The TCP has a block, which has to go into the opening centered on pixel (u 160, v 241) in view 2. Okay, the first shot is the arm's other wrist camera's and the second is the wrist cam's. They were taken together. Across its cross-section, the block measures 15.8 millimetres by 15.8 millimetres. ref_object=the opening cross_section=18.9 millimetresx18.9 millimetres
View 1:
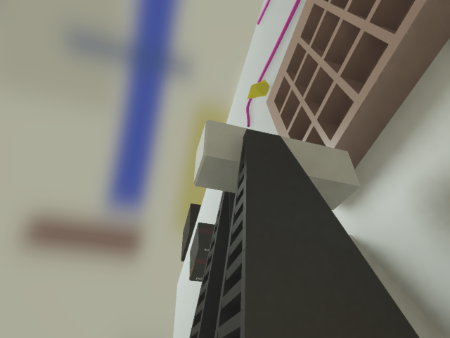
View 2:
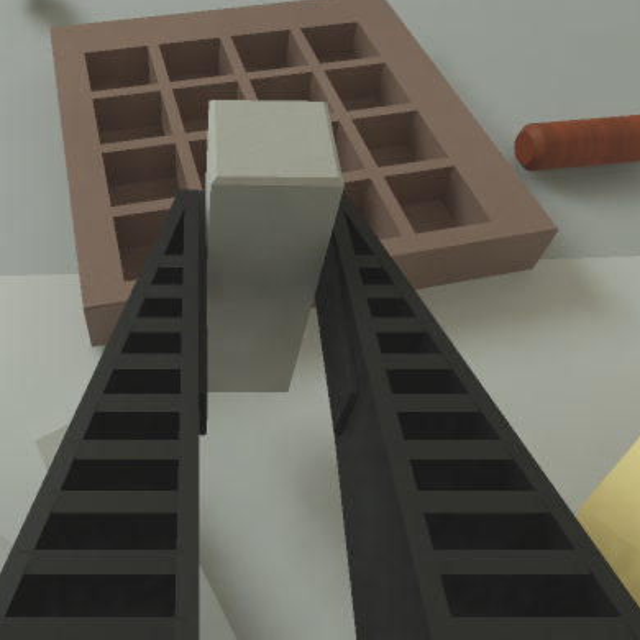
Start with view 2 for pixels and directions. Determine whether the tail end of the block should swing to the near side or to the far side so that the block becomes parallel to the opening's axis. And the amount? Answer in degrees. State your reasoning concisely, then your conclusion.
If it were straight, the block would be seen about 30° from end-on
It's seen about 30° from end-on
Its tail end leans 30 - 30 = 0°
Final answer: 0°
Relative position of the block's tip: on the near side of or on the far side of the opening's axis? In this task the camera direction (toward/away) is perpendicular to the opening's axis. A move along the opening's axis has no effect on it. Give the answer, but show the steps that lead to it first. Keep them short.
View 2: leading end at (242, 355), opening at (160, 241)
View 1: leading end at (342, 181), opening at (310, 151)
Let g be the gap along the axis, d the offset away from view 2's camera, and s the offset to the right in view 2
s ≈ 17.2 mm
In view 2 it looks -22.5 mm out along the axis: 0.64 g + 0.76 d - 0.07 s = -22.5
In view 1 it looks -13.4 mm out along the axis: 0.88 g + 0.34 d - 0.32 s = -13.4
Solving: g = 2.7 mm, d = -30.3 mm
Final answer: near side
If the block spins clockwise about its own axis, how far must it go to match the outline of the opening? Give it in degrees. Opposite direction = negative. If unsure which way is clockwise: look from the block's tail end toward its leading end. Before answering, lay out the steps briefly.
Across its leading end, its midline runs from (204, 355) to (280, 356)
Matched to the opening, that would run from (205, 362) to (278, 349)
So it's rolled about 12° clockwise
Final answer: -12
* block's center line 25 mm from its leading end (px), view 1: (280, 168)
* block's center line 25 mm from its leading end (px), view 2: (253, 276)
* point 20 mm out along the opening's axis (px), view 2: (156, 177)
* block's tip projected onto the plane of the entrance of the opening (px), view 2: (241, 363)
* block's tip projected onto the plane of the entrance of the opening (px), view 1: (349, 182)
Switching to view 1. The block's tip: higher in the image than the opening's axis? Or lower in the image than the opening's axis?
lower
